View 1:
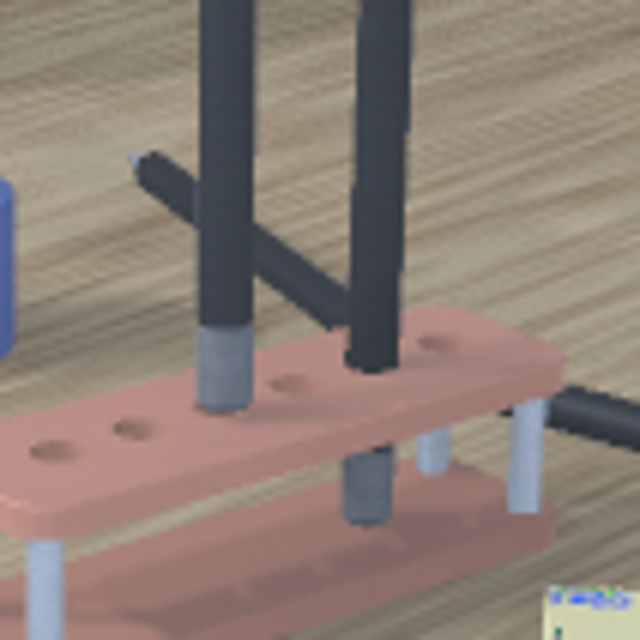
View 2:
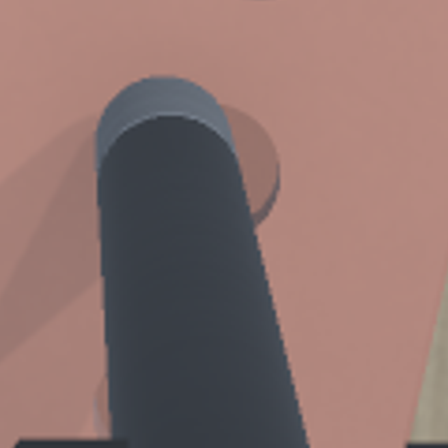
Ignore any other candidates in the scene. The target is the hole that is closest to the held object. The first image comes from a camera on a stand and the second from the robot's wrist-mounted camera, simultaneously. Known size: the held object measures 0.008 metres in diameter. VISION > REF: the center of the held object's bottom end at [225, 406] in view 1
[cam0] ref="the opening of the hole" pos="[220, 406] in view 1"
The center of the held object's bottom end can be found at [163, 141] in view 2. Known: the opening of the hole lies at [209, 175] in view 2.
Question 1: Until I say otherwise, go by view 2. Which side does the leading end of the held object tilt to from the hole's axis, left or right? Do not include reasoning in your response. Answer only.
left
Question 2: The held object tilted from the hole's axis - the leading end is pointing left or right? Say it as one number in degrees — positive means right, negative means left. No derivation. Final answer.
-3
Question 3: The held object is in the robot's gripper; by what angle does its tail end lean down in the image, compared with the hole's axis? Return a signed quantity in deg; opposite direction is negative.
2
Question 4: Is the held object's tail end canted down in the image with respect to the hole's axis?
yes
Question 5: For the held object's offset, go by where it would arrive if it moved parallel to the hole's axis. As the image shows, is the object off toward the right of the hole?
No
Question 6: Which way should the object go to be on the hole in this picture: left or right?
right
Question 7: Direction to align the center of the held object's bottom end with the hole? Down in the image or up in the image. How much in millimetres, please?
down, 2.2 mm
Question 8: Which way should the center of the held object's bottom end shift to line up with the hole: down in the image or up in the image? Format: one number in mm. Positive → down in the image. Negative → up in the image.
2.2
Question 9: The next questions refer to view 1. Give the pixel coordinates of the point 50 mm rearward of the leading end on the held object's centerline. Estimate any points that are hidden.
[226, 57]
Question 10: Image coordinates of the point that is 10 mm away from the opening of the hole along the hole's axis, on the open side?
[221, 340]
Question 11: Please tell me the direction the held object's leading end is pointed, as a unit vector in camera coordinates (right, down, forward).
[0.02, 0.91, 0.42]
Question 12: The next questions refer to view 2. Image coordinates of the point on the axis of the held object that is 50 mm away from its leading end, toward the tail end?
[197, 372]
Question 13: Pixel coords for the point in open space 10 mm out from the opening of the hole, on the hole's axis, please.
[208, 207]
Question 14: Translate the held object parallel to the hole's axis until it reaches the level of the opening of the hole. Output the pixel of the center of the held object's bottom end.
[163, 138]
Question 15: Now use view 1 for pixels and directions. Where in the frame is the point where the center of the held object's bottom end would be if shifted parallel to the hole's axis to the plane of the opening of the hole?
[224, 414]
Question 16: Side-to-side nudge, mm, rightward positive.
-0.7 mm
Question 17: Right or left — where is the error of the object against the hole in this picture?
Right
